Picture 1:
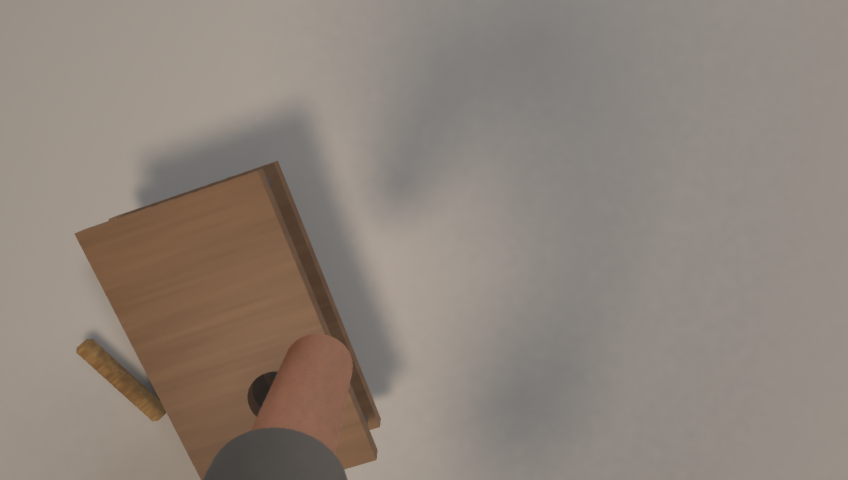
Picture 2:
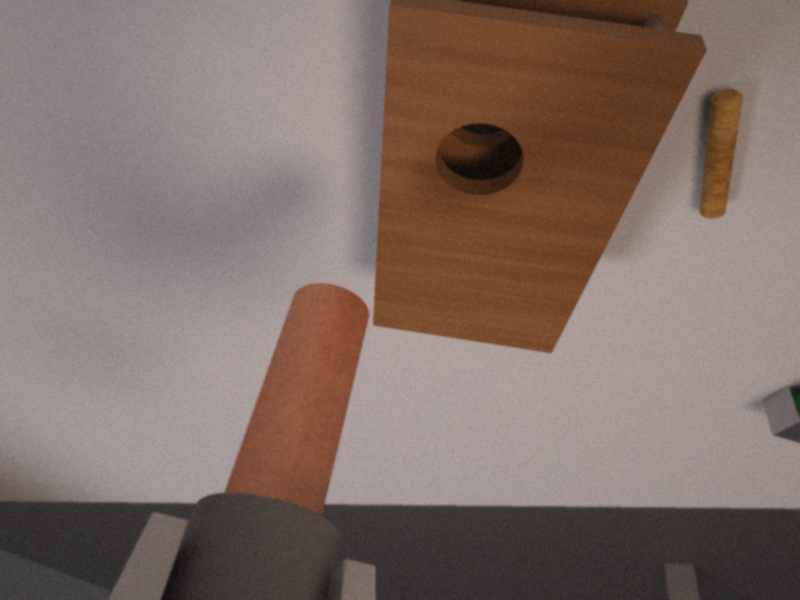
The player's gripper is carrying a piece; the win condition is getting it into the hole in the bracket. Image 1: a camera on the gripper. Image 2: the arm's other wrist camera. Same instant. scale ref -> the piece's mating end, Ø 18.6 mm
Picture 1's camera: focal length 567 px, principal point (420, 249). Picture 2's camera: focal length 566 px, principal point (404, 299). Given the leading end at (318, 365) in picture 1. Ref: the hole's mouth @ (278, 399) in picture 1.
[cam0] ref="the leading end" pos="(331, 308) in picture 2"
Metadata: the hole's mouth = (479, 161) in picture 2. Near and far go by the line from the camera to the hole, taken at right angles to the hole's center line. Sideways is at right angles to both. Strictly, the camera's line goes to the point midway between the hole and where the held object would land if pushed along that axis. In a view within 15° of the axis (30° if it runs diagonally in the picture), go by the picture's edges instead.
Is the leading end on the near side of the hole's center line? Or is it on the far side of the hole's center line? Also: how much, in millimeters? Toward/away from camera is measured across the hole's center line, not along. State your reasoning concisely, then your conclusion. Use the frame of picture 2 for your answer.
Picture 2: leading end at (331, 308), hole at (479, 161)
Picture 1: leading end at (318, 365), hole at (278, 399)
Let g be the gap along the axis, d the offset away from picture 2's camera, and s the offset to the right in picture 2
s ≈ -28.2 mm
In picture 2 it looks 36.1 mm out along the axis: 0.6 g + 0.79 d + 0.13 s = 36.1
In picture 1 it looks -12.0 mm out along the axis: 0.54 g - 0.65 d + 0.54 s = -12.0
Solving: g = 34.8 mm, d = 23.9 mm
Answer: Far side, 23.9 mm
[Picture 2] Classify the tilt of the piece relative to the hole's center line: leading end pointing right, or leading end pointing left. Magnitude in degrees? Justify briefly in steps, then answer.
Leading end at (331, 308)
50 mm back along its center line: (268, 521)
If it were straight, that would be at (271, 522)
The difference has a component of 3.1 px left
At about 5.49 px/mm, that's 3.1 / 5.49 = 0.6 mm
Its back end leans asin(0.6 / 50) = 1° that way, so its leading end points right
Answer: Right, 1°
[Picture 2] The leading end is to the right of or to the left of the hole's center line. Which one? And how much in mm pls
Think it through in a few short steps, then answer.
Leading end at (331, 308), hole at (479, 161)
Gap along the axis ≈ 34.4 mm
Pushed straight in, it lands at (358, 211)
Its miss has a component of 108.7 px left
Scale that way ≈ 3.86 px/mm
Offset = 108.7 / 3.86 = 28.2 mm
Answer: Left, 28.2 mm
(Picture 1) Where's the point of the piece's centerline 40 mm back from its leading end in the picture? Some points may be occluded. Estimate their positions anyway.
(288, 456)
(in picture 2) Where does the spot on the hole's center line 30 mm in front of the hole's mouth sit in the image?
(471, 249)
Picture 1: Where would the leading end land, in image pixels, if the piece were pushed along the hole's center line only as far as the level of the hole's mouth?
(335, 316)
